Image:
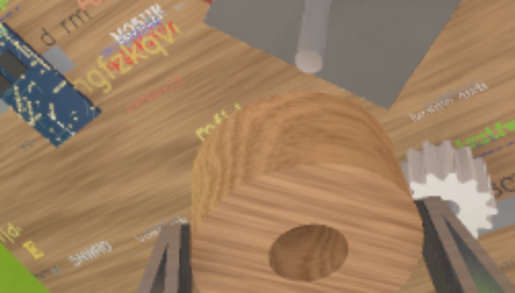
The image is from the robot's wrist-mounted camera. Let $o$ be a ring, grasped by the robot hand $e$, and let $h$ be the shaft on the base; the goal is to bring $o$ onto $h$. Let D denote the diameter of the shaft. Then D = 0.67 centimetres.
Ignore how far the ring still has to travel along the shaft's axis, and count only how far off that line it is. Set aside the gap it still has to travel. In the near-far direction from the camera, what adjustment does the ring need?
Move it nearer the camera.
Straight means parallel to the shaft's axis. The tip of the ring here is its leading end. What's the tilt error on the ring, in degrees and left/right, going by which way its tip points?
15.6° left
